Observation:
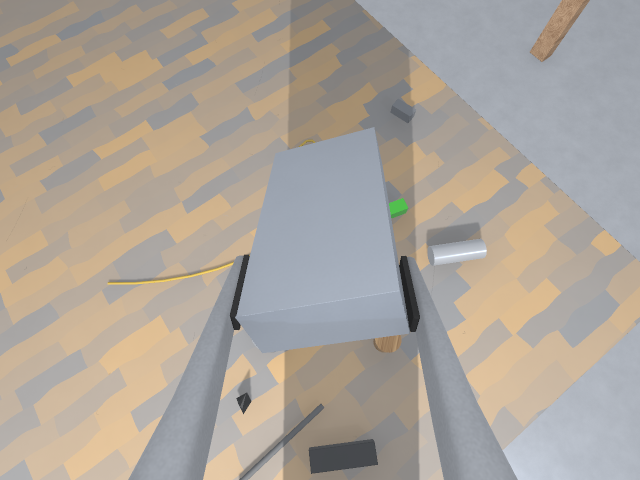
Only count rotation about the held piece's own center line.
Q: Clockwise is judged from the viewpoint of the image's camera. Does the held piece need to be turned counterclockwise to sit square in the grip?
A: no
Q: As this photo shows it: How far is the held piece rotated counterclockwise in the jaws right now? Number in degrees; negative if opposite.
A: +17
